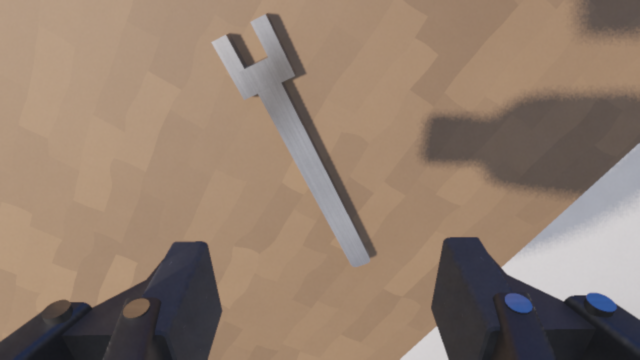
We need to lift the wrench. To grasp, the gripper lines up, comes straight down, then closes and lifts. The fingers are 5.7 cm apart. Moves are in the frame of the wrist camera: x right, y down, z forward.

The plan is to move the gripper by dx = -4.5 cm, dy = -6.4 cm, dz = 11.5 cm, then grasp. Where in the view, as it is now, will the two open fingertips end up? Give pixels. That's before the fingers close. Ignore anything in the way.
[197, 115] and [294, 113]

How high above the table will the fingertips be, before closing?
0.4 cm

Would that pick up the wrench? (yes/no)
no
